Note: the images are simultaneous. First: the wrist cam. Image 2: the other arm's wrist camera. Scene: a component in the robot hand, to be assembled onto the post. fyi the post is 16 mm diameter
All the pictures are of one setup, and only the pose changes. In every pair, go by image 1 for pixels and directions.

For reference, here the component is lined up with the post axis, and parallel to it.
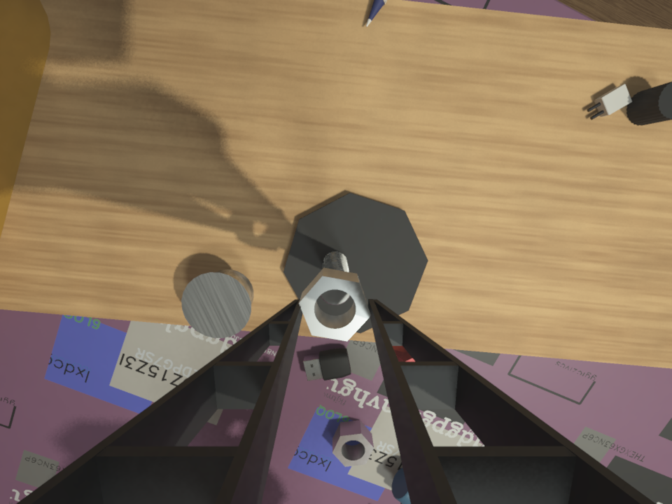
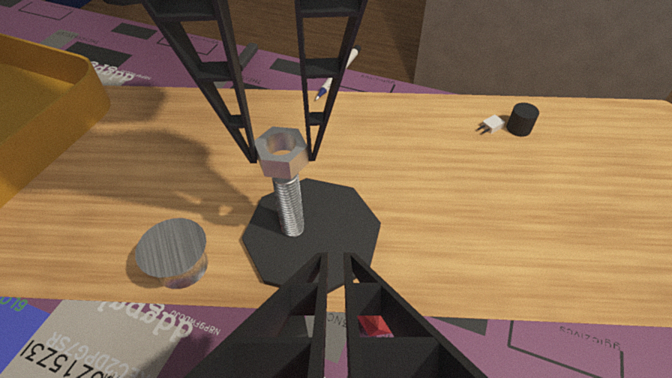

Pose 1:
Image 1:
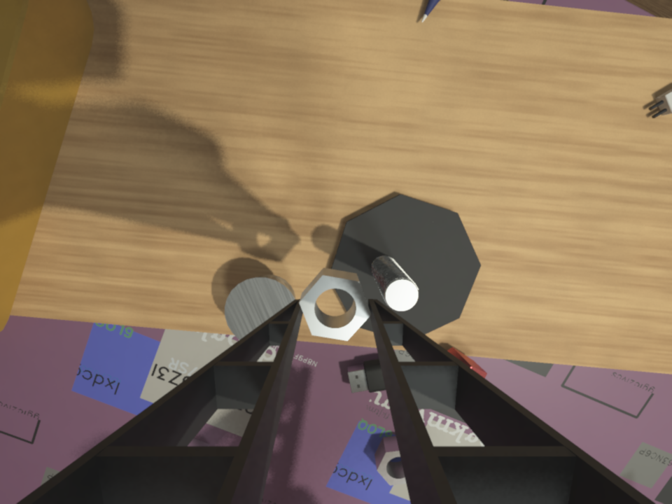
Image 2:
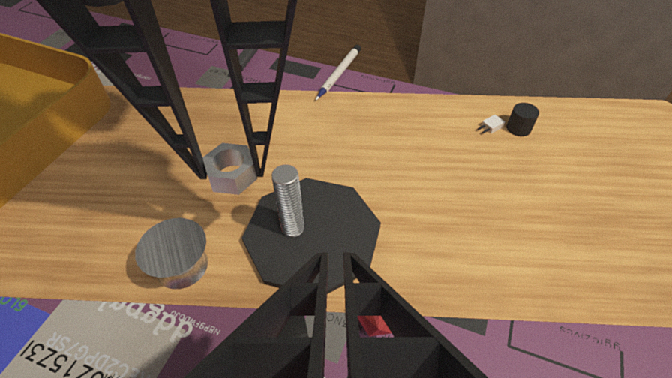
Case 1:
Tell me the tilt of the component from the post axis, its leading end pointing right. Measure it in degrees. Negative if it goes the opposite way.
-1
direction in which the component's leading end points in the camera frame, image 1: [-0.02, -0.18, 0.98]

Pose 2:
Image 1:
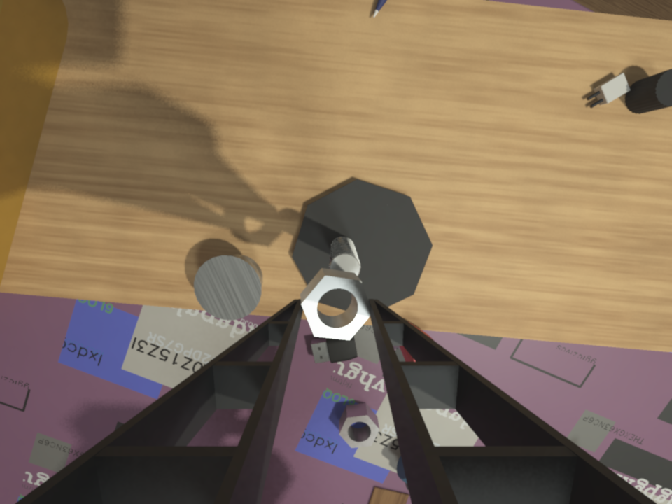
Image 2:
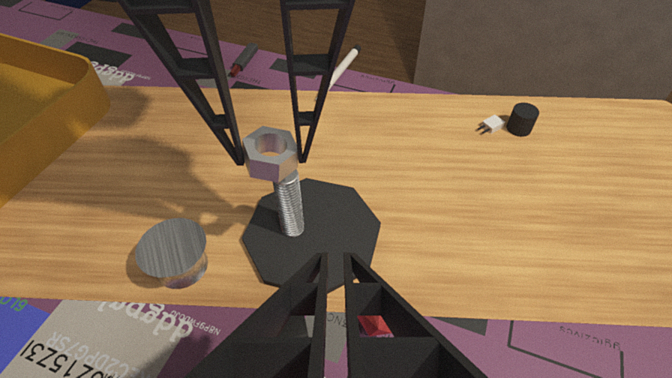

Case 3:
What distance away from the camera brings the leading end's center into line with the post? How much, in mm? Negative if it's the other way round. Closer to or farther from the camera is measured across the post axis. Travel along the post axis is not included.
-8.5

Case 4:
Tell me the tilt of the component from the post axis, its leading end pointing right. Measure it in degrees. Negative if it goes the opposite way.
-8
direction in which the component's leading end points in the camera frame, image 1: [-0.14, -0.18, 0.97]

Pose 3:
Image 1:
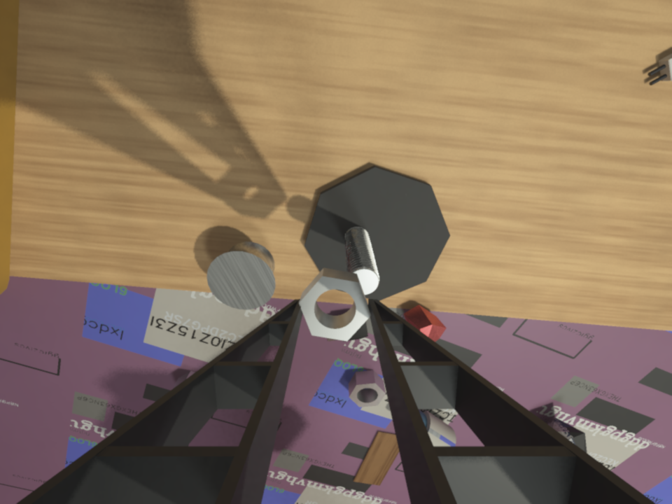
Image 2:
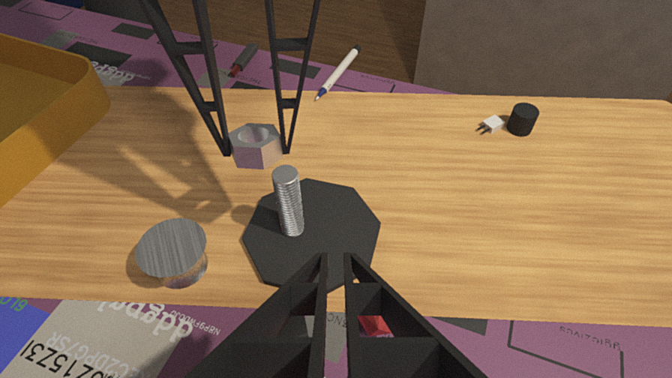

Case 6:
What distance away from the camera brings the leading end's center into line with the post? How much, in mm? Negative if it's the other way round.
1.9

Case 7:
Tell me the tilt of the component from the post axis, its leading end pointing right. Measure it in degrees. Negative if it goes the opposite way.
-1
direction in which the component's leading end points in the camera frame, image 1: [0.00, -0.20, 0.98]
